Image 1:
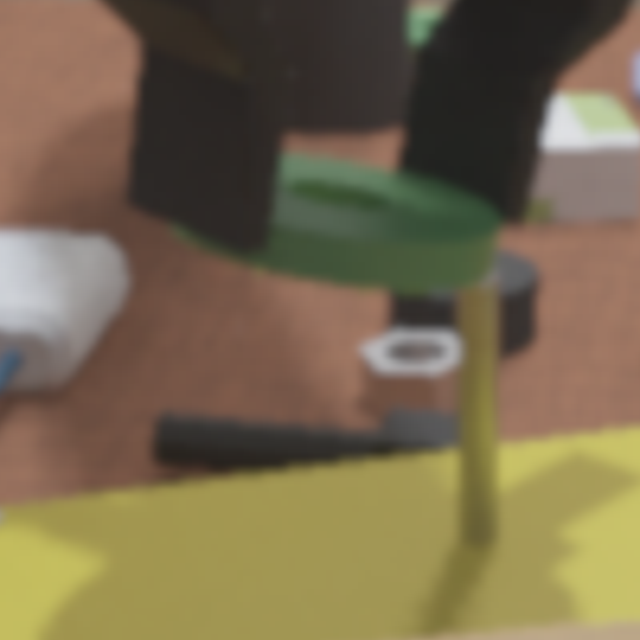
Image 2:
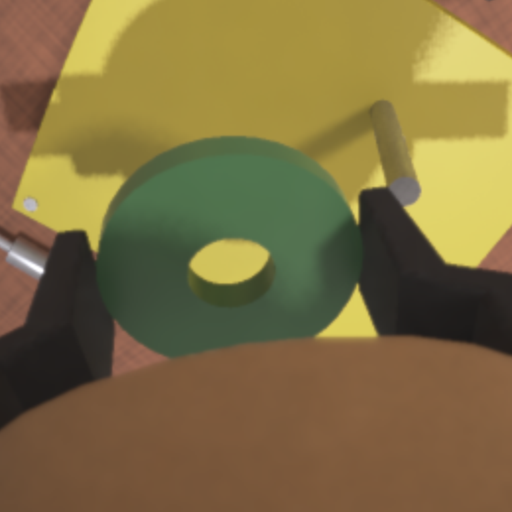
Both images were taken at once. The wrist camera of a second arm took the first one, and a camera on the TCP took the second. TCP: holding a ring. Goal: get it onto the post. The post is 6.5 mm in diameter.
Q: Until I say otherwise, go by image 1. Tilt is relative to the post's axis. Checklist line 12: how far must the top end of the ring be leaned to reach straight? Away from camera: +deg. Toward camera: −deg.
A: -6°
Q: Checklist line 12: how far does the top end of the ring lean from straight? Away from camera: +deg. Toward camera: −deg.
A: 6°
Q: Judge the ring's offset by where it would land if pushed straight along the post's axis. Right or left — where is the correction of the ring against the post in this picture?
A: Right
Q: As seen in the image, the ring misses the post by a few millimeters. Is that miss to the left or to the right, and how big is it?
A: To the left, 20.8 mm
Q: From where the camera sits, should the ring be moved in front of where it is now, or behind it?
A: behind
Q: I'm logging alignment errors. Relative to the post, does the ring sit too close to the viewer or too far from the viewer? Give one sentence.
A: It sits too close to the viewer.
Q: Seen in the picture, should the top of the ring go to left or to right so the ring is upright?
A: left
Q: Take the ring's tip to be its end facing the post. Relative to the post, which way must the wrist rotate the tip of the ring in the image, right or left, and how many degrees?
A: Right, 10 degrees
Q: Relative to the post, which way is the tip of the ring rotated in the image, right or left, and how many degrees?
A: Left, 10 degrees
